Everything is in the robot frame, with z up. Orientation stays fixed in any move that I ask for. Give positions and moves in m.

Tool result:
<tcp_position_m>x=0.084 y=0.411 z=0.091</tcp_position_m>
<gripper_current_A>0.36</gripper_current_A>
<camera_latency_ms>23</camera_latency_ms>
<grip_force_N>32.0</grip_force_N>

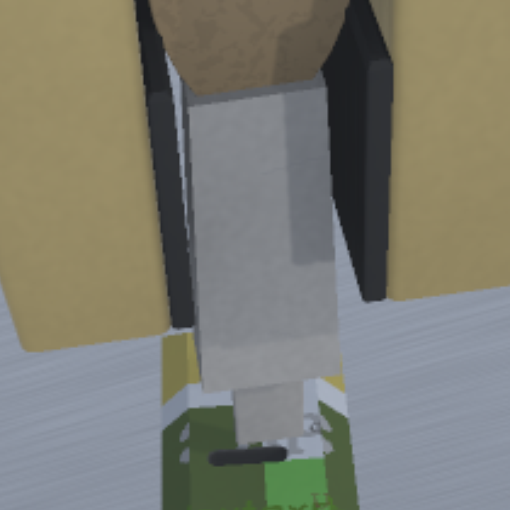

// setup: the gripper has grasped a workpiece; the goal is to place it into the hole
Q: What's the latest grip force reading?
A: 32.0 N
